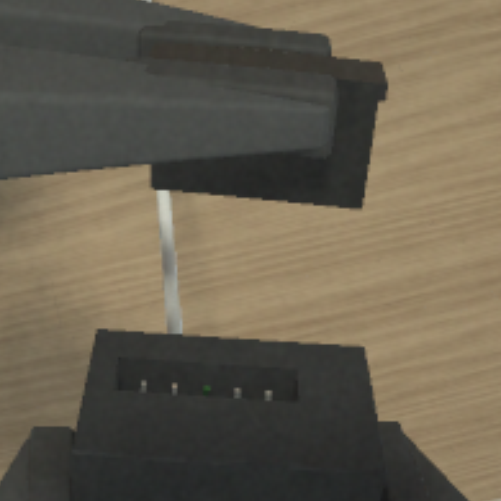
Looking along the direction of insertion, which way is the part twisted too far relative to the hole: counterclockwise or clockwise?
clockwise
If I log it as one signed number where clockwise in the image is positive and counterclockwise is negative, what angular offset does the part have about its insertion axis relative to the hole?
4°
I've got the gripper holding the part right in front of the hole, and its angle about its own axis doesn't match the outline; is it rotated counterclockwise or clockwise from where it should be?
It's rotated 4° clockwise from where it should be.
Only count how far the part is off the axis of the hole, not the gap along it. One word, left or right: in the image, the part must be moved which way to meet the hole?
left
